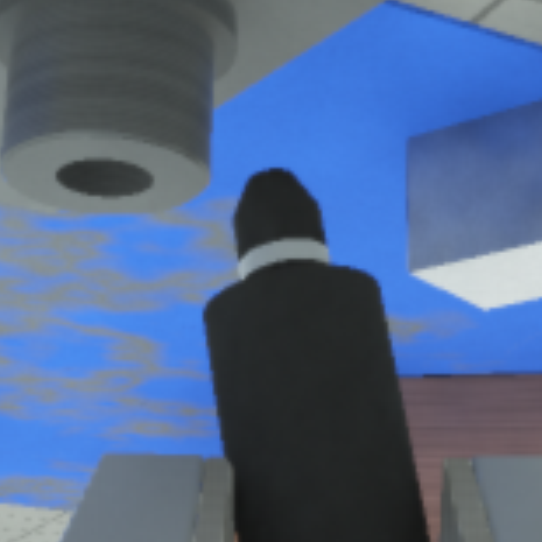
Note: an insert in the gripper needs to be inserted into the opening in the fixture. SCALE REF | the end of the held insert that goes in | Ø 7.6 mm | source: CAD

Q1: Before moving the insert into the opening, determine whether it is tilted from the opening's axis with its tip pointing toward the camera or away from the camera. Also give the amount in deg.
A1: Away, 6.2°
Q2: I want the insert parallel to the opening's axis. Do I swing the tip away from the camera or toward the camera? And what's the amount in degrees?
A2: Toward, 6.2°
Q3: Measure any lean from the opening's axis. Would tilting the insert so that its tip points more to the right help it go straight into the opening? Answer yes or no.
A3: yes
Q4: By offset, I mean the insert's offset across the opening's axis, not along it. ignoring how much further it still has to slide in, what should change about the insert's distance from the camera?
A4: make it farther
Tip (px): (270, 180)
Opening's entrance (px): (104, 178)
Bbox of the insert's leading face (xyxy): [246, 168, 294, 191]
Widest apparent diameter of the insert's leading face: 49 px
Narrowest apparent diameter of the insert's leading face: 23 px
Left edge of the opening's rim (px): (55, 176)
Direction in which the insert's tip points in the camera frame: [-0.16, -0.88, 0.45]
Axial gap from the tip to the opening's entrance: 0.6 mm
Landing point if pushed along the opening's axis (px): (270, 174)
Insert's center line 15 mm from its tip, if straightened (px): (267, 348)
